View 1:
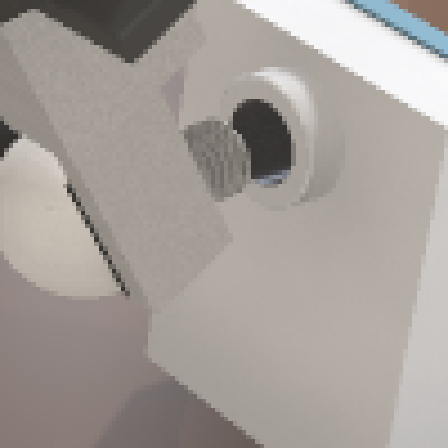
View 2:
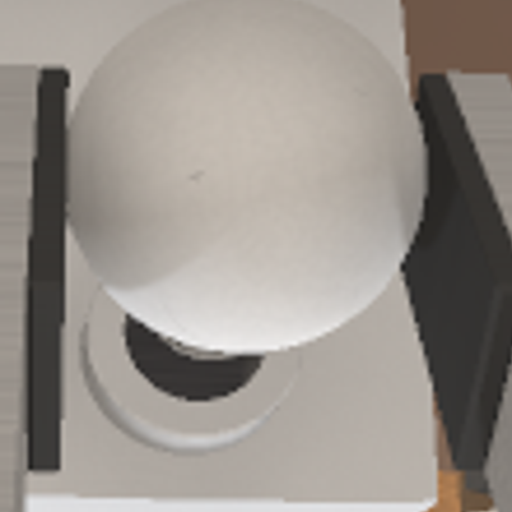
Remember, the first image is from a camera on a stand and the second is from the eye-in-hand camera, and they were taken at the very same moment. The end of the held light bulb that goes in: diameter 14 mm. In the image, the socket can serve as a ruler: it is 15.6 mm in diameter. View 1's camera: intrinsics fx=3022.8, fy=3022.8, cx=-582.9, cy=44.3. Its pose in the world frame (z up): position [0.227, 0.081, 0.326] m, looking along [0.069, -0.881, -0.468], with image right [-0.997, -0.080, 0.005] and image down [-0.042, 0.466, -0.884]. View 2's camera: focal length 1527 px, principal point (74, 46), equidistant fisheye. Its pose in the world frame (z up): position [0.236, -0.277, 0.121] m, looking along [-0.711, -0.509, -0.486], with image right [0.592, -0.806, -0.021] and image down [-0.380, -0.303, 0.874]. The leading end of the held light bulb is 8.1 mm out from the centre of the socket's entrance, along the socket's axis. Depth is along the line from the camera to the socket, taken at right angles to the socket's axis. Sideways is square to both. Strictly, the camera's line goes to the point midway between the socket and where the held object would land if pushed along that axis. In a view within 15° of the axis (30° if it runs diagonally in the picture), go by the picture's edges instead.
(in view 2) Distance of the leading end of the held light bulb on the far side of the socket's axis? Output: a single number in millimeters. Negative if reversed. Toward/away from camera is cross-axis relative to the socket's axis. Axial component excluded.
1.0
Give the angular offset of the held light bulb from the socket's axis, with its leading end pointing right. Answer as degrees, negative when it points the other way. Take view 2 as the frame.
3
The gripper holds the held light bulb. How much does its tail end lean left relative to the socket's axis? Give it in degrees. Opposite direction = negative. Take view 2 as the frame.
3
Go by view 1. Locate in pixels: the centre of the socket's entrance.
(261, 142)
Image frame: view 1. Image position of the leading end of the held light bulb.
(223, 157)
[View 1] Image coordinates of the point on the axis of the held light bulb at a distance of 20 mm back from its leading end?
(135, 187)
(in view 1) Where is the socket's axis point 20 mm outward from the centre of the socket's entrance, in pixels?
(170, 168)
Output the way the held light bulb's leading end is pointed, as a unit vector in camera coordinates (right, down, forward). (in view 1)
[0.86, -0.24, 0.46]
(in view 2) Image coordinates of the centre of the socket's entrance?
(196, 332)
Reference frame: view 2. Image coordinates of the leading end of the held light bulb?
(210, 298)
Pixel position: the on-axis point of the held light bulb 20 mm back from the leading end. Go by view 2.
(230, 225)
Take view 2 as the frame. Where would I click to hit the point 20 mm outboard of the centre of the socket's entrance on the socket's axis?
(227, 267)
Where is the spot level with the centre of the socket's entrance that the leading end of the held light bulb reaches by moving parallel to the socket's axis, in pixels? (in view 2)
(198, 323)
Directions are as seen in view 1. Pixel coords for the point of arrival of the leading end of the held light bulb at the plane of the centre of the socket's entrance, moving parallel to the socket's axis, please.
(260, 146)
